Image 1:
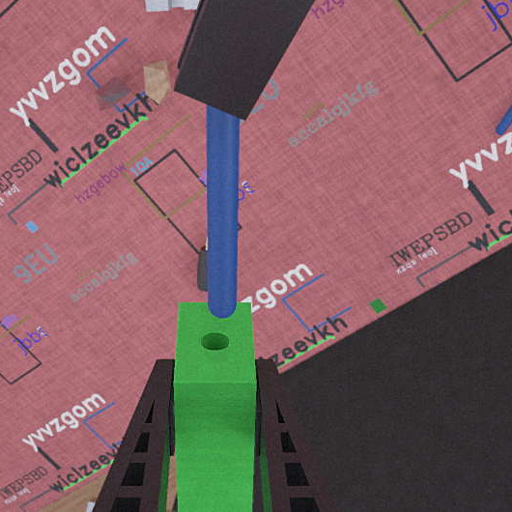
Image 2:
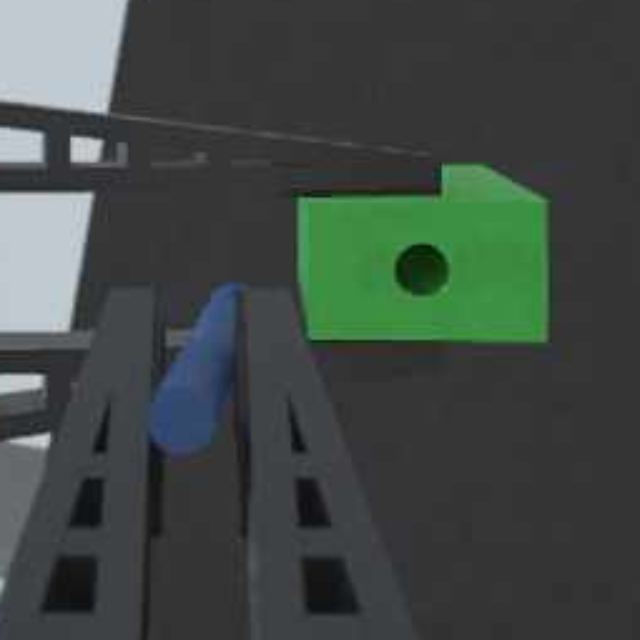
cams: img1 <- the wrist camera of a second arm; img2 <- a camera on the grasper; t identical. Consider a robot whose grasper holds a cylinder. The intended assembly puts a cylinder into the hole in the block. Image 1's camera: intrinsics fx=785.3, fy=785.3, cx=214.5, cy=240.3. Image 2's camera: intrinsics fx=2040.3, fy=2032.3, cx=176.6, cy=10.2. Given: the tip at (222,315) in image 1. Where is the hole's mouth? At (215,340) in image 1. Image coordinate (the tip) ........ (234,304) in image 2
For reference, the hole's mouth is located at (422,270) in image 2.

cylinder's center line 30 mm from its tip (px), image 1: (222,168)
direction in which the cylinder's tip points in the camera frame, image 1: [0.00, 0.84, 0.54]
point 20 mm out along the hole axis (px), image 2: (436,289)
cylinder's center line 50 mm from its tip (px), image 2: (202,375)
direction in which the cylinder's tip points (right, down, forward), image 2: [0.09, 0.02, 1.00]
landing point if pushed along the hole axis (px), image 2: (237,280)
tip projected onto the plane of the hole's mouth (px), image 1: (221,410)
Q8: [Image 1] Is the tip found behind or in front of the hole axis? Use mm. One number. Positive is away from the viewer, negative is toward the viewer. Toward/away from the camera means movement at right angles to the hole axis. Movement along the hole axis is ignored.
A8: -23
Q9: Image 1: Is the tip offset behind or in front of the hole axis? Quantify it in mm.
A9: in front, 23 mm
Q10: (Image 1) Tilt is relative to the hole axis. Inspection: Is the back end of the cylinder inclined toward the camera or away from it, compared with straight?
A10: The back end is inclined 2° toward the camera.
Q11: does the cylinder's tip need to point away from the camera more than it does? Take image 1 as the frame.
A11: no
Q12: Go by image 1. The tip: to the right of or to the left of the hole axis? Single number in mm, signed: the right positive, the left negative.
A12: 1
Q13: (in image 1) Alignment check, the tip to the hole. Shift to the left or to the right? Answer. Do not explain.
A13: left
